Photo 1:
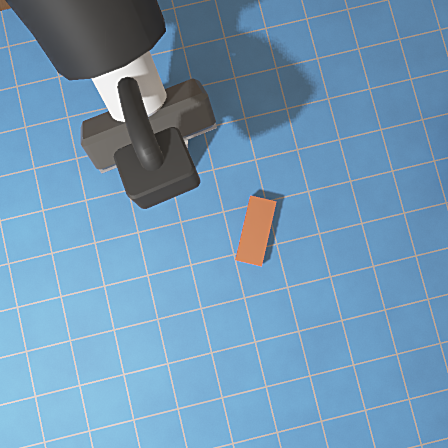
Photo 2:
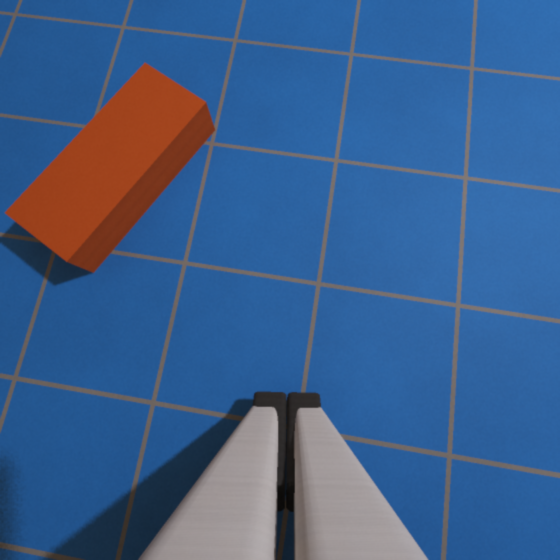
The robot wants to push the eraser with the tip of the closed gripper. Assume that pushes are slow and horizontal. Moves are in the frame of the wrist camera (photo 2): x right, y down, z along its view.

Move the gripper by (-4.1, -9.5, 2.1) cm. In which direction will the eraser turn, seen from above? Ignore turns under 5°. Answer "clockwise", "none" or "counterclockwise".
counterclockwise

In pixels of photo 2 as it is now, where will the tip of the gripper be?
(157, 85)

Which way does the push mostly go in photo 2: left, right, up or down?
up

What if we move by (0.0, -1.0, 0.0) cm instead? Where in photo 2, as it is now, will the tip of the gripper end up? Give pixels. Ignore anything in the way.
(286, 364)

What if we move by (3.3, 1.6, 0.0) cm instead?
(412, 467)

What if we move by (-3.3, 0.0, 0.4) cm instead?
(165, 400)
